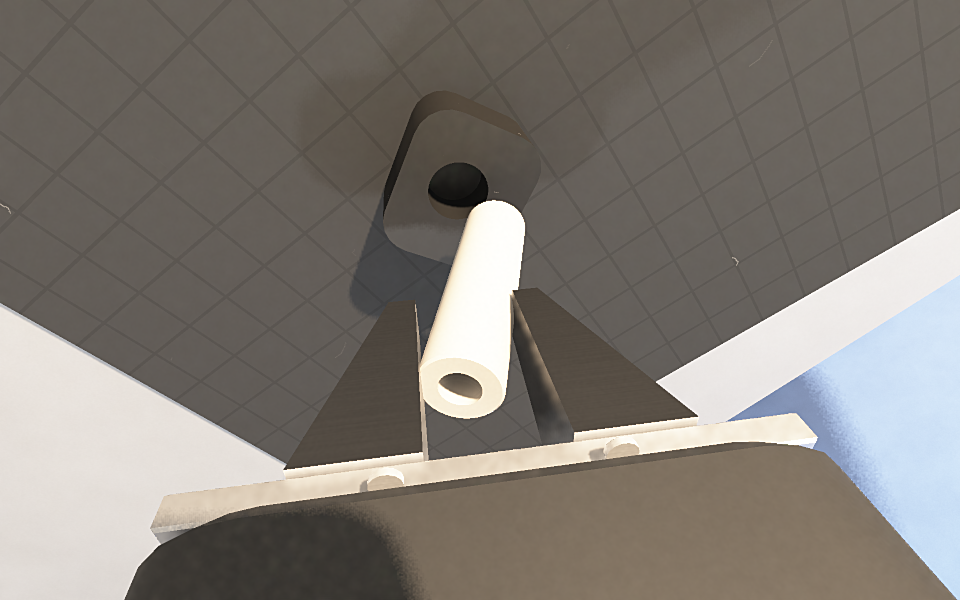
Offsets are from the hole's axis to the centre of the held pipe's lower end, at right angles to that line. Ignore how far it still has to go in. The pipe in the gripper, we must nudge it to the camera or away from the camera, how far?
To the camera, 9.0 mm.
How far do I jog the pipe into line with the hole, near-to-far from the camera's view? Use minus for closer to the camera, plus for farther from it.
-9.0 mm
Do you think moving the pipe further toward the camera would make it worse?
No
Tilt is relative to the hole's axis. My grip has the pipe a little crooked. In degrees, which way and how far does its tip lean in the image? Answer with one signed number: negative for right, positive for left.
-15°
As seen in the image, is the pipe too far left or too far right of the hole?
Too far right
